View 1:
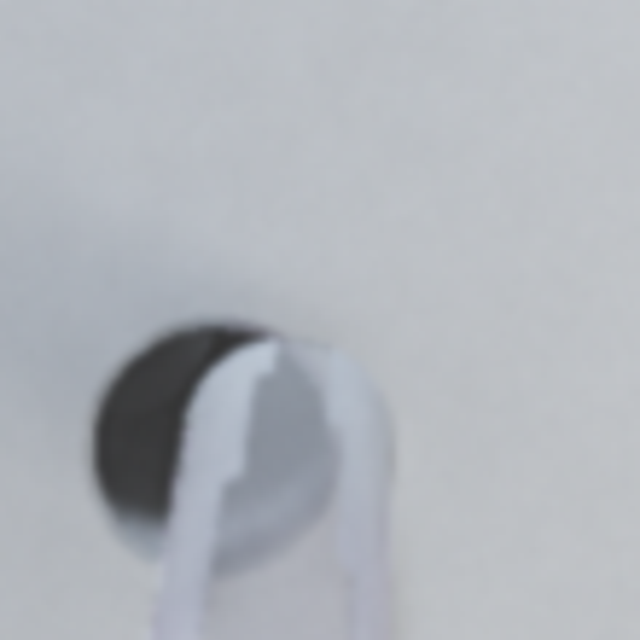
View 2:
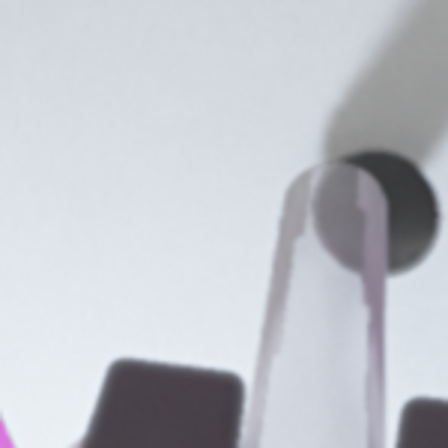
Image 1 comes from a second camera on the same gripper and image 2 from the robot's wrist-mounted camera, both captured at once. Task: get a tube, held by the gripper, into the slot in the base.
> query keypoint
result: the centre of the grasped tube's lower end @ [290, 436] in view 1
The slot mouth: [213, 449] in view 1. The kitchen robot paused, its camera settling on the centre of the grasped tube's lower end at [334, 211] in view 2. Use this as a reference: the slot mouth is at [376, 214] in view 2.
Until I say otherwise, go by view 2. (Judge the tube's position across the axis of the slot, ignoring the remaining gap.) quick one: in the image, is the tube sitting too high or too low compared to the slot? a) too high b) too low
a
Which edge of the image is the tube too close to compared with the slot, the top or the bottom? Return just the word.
top
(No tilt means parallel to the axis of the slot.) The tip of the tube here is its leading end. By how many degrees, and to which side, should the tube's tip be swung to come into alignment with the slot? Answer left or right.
12 degrees, right
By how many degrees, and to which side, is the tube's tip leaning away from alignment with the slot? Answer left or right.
12 degrees, left
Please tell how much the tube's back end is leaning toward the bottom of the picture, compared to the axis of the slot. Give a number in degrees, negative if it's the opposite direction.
1
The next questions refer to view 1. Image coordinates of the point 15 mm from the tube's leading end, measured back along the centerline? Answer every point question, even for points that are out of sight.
[281, 536]
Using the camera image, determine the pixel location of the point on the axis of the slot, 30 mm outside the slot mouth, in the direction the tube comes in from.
[316, 589]
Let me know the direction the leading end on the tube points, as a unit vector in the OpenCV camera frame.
[0.04, -0.41, 0.91]
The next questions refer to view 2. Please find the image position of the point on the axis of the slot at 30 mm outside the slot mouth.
[295, 316]
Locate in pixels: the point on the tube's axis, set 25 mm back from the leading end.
[326, 304]
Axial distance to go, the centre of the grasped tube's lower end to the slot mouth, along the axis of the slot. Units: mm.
3.2 mm
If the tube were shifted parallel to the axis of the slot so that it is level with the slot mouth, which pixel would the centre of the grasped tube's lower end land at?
[342, 201]
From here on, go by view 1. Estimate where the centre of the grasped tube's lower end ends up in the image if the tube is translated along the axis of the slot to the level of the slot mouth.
[280, 424]
